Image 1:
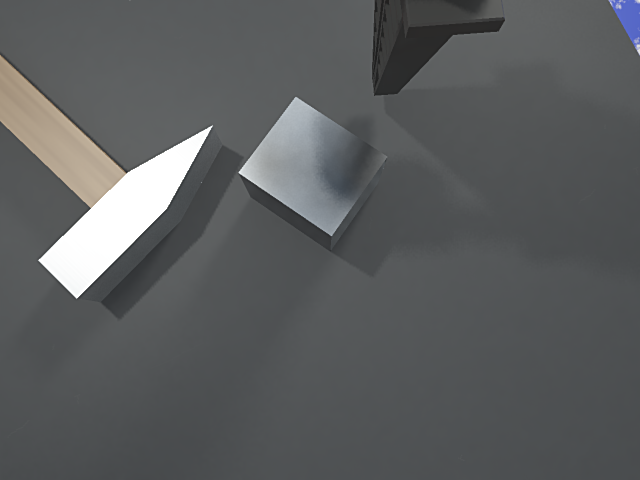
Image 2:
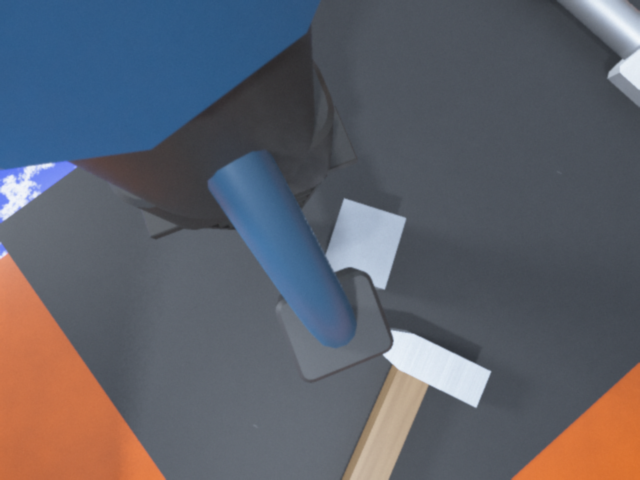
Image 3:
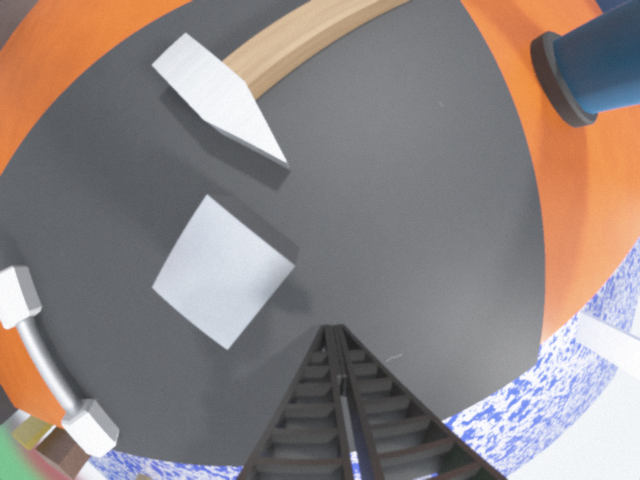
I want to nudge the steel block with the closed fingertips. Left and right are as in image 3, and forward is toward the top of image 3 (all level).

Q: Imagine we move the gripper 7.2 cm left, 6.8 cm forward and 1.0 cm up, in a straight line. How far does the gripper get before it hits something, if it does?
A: About 2.7 cm

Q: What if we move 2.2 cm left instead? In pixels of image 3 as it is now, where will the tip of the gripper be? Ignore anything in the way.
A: (287, 334)

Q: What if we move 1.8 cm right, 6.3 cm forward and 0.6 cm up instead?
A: (376, 206)

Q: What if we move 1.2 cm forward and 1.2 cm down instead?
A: (331, 302)

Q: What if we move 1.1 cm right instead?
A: (354, 333)
